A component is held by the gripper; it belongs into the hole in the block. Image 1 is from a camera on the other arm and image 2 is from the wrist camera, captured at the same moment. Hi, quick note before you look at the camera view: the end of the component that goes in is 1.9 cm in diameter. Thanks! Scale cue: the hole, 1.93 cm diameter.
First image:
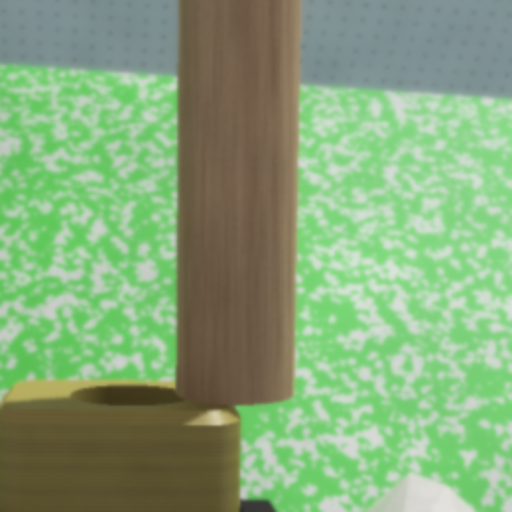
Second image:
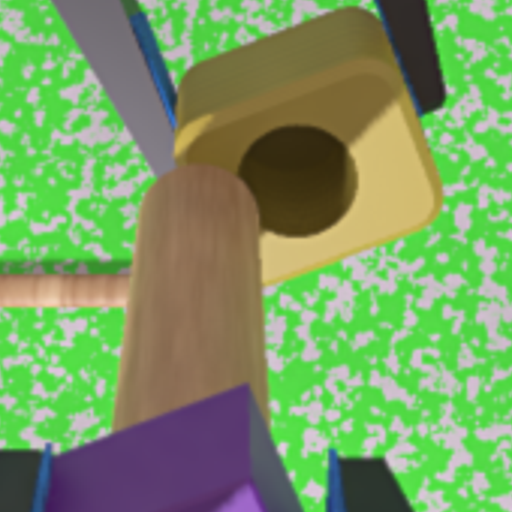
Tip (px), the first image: (234,392)
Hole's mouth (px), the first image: (130,394)
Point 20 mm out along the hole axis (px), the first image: (131,270)
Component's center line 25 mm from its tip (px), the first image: (236,237)
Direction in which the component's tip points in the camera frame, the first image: [0.00, 0.99, 0.10]
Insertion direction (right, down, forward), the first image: [-0.01, 1.00, 0.07]
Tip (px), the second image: (198,221)
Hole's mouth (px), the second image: (297,181)
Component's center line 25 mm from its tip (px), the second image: (196,283)
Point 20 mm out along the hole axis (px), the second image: (303,231)
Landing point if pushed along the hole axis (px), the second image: (198,219)
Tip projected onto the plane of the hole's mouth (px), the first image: (234,395)

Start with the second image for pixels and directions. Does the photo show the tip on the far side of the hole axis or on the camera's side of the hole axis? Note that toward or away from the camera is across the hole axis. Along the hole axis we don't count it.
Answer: Far side

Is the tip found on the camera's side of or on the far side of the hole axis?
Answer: Far side

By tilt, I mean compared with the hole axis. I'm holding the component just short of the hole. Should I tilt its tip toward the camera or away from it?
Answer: Toward the camera.

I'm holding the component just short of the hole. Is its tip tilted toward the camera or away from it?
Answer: Away from the camera.

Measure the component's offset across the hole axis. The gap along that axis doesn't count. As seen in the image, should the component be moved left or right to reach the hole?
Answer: Right

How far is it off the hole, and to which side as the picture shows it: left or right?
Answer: 15.8 mm to the left
